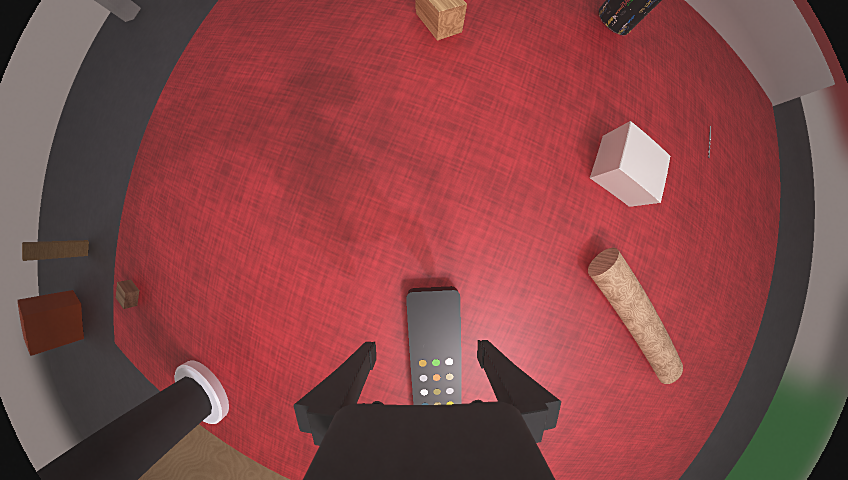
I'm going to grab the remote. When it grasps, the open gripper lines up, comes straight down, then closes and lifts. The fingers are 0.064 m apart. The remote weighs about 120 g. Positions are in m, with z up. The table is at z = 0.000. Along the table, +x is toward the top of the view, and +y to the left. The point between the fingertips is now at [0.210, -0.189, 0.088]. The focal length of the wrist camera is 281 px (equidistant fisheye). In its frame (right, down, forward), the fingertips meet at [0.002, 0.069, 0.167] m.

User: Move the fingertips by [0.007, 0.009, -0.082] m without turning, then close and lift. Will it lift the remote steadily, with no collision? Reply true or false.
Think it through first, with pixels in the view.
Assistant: Open fingertips: [381, 306] and [451, 306]
Their height above the table: 0.006 m
Way in: a finger hits the remote at [453, 303].
Answer: false

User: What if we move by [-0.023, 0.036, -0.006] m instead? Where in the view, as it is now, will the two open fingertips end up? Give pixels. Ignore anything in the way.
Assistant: [329, 373] and [420, 377]

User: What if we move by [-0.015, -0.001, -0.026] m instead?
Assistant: [384, 354] and [471, 352]

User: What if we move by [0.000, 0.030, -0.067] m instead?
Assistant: [355, 318] and [428, 318]

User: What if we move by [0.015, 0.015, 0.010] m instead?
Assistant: [347, 332] and [455, 333]

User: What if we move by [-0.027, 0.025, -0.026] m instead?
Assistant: [351, 366] and [436, 368]

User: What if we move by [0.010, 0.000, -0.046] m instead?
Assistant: [385, 316] and [467, 314]

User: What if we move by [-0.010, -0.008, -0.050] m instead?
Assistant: [396, 337] and [475, 336]
